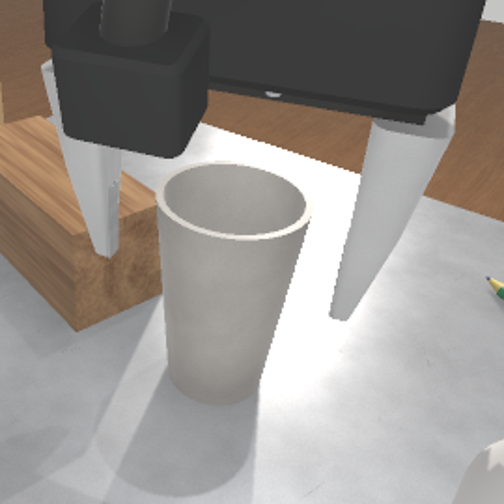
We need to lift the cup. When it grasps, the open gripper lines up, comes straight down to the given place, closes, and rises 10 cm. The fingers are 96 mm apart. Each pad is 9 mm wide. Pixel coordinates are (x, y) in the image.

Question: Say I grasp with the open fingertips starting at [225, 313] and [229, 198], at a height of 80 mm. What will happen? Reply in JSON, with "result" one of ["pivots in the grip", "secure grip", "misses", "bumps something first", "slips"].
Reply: {"result": "secure grip"}
